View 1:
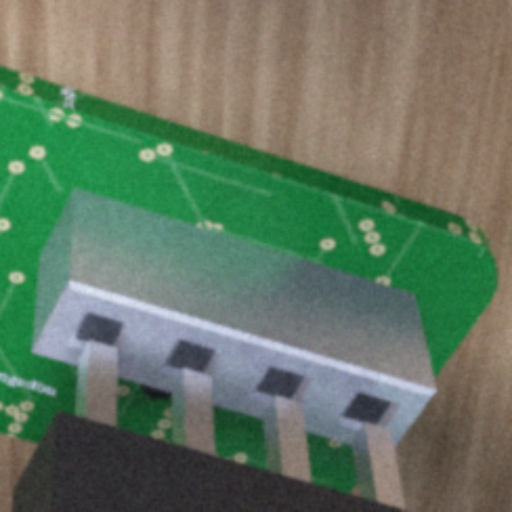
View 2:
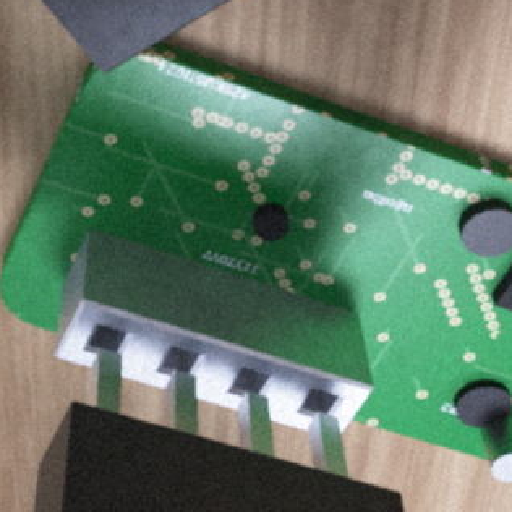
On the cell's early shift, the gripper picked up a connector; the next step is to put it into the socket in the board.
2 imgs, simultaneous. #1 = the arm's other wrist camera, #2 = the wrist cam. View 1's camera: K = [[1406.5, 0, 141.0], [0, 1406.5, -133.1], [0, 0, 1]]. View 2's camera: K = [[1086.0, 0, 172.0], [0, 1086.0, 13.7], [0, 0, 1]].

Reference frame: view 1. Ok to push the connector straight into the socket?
Yes. It's lined up and straight, so guide it straight in.
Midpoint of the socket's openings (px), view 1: x=236, y=375
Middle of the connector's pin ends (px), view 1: x=237, y=395
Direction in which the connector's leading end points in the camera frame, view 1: [0.01, -0.48, 0.88]
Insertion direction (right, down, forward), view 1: [0.00, -0.48, 0.88]
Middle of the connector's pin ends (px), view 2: x=217, y=391
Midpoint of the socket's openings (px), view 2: x=215, y=374
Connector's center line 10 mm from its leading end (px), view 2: x=221, y=474
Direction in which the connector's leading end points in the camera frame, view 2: [-0.01, -0.48, 0.88]
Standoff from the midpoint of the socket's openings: 2 mm
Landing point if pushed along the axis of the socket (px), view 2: x=216, y=375
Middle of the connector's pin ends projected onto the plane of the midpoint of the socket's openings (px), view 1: x=235, y=374
